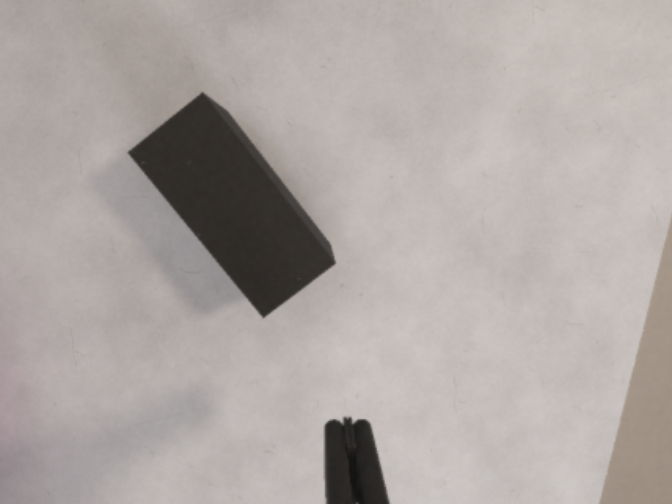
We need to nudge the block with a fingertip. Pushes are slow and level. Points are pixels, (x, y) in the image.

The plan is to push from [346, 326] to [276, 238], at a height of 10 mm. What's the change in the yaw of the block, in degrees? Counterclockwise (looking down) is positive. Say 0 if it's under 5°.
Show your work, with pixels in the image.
In the image, it goes mostly up.
The center of mass is at [243, 204]. Projected to the push's height, it's at [248, 203].
The push's line passes through the center of mass.
Pushing up, through the center of mass, slides it with almost no turn.
Answer: 0
